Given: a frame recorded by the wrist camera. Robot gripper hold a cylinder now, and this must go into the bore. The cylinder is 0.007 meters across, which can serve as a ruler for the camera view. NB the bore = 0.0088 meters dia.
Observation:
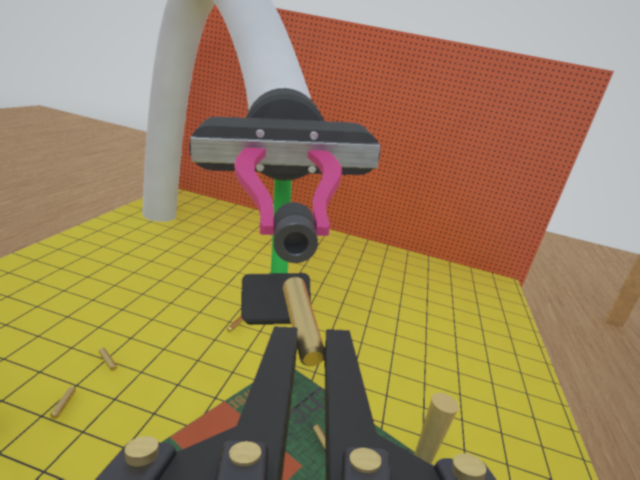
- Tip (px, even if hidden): (293, 284)
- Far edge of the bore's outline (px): (296, 254)
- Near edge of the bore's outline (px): (295, 233)
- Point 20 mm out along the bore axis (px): (298, 270)
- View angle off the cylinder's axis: 37°
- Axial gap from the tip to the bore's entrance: 23.7 mm
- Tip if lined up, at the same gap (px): (299, 275)
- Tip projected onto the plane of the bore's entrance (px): (291, 251)
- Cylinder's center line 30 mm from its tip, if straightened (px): (298, 344)
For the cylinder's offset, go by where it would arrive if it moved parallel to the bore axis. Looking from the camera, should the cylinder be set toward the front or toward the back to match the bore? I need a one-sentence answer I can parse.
It should be set toward the front.
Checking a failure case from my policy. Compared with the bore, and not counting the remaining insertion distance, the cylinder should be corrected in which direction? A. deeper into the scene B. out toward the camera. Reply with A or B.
B
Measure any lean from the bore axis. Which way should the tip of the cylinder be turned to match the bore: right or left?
Right
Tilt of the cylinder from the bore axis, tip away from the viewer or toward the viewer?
Toward
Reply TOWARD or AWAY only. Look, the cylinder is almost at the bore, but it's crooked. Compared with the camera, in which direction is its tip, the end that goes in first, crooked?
TOWARD
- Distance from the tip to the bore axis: 3.6 mm
